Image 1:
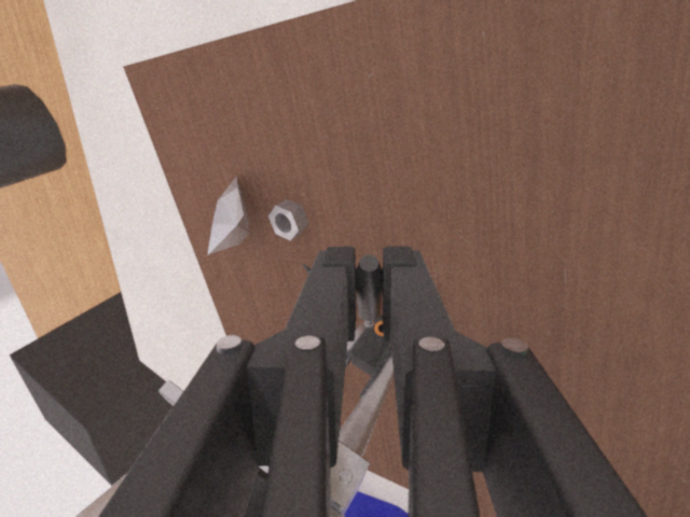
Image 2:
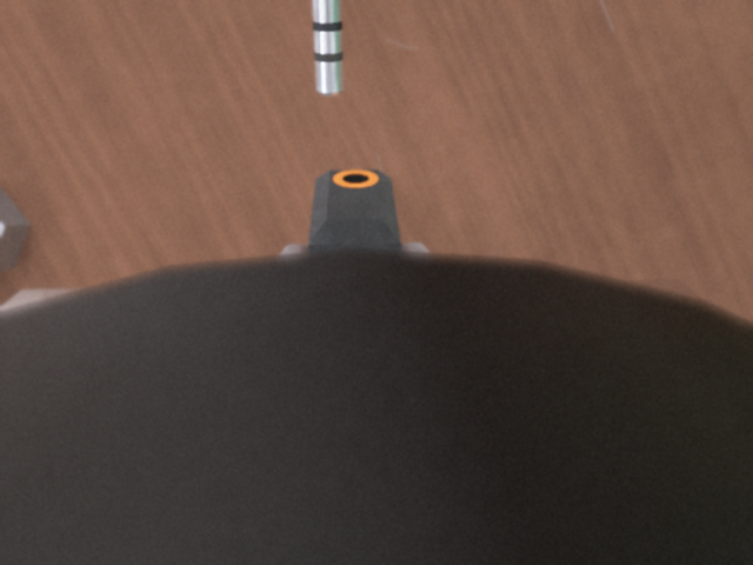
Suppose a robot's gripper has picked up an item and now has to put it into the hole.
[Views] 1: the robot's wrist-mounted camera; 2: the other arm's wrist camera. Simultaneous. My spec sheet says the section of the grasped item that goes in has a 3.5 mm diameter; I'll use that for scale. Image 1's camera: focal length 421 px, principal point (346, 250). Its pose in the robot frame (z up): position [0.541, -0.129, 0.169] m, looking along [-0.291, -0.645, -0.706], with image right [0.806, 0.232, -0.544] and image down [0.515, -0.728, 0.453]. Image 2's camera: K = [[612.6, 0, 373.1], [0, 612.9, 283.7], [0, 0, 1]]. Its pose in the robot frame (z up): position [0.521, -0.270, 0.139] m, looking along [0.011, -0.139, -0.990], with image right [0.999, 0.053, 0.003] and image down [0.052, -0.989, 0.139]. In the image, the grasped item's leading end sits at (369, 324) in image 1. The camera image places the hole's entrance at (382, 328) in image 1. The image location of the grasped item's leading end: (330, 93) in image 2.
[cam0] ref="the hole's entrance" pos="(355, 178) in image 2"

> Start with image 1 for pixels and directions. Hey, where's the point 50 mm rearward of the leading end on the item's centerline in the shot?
(369, 264)
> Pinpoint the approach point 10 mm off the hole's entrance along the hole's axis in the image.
(383, 320)
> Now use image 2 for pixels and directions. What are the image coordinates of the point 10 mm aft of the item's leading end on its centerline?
(326, 8)
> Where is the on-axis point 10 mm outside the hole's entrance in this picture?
(354, 111)
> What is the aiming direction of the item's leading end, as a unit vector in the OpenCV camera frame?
[0.00, 0.85, 0.53]
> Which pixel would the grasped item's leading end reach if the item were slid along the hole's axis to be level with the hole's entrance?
(333, 194)
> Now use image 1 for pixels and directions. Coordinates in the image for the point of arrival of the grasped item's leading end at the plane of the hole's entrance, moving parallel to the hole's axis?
(369, 335)
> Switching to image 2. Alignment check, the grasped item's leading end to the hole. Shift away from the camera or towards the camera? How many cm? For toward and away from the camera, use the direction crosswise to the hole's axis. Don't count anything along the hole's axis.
Away, 0.6 cm
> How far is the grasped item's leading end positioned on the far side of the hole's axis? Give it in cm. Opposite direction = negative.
-0.6
